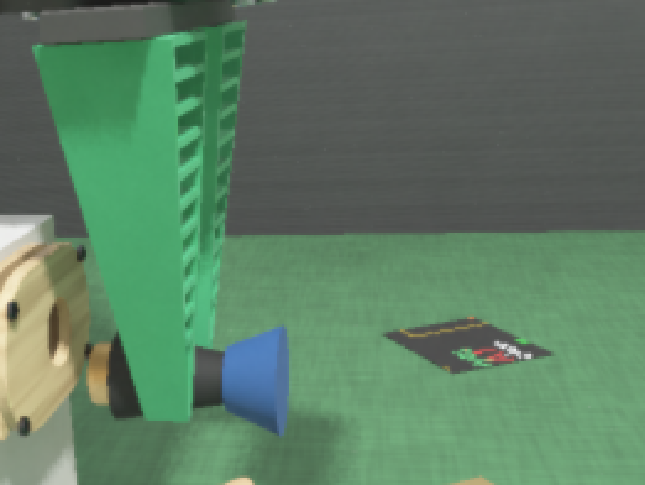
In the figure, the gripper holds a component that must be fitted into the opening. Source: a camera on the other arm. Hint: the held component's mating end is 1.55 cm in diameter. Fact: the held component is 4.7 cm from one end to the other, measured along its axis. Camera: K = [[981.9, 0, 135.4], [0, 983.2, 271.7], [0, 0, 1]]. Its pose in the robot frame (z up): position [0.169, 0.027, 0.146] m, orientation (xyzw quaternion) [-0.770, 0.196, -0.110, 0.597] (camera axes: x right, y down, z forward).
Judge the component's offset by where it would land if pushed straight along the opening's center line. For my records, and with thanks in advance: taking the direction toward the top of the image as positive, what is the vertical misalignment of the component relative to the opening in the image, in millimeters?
-9.9 mm

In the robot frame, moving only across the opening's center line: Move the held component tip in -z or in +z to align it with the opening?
+z

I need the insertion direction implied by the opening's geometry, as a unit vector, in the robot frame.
[-0.76, 0.65, 0.00]

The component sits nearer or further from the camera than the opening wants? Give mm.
Further, 16.2 mm.

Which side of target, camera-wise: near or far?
Far.

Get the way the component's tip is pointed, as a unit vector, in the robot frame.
[-0.76, 0.65, 0.00]

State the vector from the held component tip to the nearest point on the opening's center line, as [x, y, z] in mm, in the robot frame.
[-7.6, -8.8, 15.1]

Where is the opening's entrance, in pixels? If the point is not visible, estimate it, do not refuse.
(59, 331)

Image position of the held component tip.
(96, 373)

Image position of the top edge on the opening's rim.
(61, 297)

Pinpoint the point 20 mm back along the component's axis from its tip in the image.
(174, 376)

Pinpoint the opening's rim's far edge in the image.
(71, 332)

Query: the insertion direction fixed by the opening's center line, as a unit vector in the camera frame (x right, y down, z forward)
[-0.96, -0.01, 0.27]

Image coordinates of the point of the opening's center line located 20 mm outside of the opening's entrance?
(141, 333)

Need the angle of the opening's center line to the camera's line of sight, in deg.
70

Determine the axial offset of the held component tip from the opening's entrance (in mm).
4.5

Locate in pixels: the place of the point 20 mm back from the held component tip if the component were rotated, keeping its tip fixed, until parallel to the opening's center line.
(174, 376)

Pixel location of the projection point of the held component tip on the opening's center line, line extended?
(77, 331)

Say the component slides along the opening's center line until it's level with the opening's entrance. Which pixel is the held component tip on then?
(80, 372)
